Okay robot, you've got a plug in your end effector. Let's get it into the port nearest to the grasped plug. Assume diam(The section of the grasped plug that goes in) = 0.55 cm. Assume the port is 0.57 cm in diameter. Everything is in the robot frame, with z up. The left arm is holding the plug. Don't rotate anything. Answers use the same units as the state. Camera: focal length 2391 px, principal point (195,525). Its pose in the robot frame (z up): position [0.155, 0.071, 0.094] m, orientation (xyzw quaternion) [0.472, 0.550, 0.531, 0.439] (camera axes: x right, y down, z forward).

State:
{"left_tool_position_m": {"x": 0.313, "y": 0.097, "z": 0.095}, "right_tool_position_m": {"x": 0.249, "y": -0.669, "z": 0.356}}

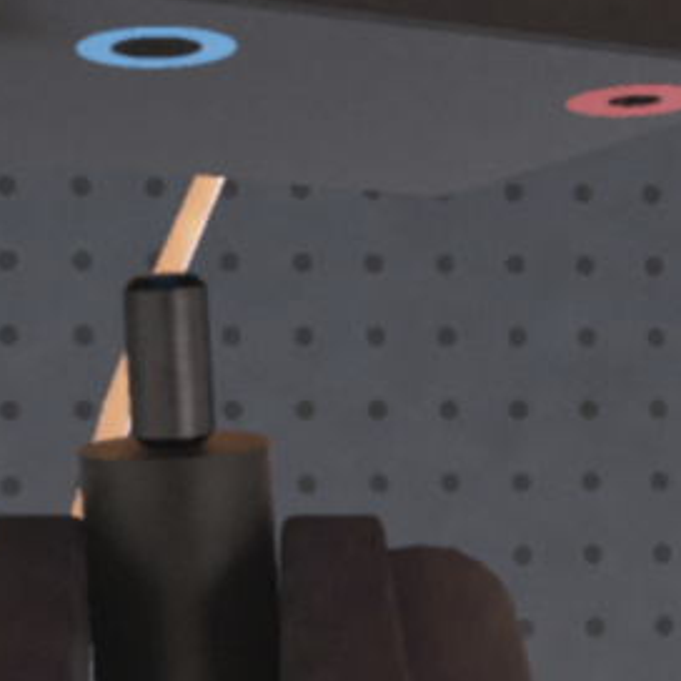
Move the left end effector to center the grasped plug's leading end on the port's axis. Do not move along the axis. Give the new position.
{"x": 0.306, "y": 0.096, "z": 0.095}
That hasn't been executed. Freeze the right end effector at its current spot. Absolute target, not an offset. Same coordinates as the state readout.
{"x": 0.249, "y": -0.669, "z": 0.356}
